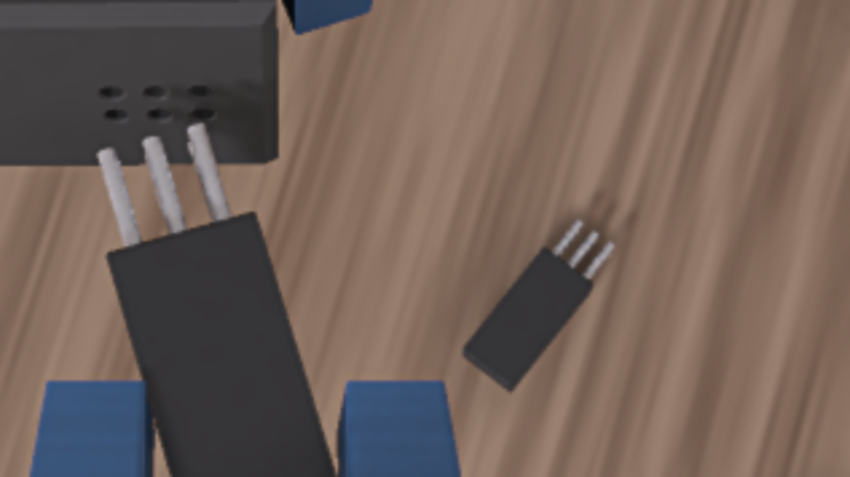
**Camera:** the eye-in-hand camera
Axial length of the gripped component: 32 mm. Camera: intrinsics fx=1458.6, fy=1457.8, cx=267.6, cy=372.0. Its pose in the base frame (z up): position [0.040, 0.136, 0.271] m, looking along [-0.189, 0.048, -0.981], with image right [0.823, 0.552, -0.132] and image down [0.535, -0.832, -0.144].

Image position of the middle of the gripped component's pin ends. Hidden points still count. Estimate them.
(152, 146)
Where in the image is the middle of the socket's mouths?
(158, 104)
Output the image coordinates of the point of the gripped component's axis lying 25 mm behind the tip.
(245, 458)
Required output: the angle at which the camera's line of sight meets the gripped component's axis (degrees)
73.1 degrees
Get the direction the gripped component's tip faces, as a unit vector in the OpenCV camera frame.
[-0.29, -0.95, 0.13]
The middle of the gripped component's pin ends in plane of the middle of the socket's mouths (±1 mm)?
No
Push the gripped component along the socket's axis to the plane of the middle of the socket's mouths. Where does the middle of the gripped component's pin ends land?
(153, 81)
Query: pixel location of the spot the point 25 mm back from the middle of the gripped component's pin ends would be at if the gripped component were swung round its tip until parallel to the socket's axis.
(143, 459)
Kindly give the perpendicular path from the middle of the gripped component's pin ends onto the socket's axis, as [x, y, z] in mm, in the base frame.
[0.1, -0.8, -3.4]
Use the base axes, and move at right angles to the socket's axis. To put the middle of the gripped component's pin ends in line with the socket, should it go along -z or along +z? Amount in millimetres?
-z, 3.4 mm
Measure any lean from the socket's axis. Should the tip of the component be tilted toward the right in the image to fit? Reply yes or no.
yes
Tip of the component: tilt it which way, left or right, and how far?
17.5° to the right
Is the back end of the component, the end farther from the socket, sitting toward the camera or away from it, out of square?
Away from it
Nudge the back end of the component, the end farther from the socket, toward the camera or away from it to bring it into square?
Toward the camera
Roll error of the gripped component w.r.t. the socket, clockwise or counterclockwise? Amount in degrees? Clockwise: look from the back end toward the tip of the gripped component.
Clockwise, 1.5 degrees
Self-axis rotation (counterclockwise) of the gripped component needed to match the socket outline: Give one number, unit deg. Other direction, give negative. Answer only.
1.5
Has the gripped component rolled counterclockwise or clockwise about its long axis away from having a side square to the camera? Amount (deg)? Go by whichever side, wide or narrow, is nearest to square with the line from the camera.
Clockwise, 3.0 degrees
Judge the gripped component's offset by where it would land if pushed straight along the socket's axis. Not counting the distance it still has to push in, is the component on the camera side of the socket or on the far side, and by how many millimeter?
On the camera side, 3.5 mm.
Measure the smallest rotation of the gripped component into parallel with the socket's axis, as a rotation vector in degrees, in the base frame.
[-10, -11, -15]
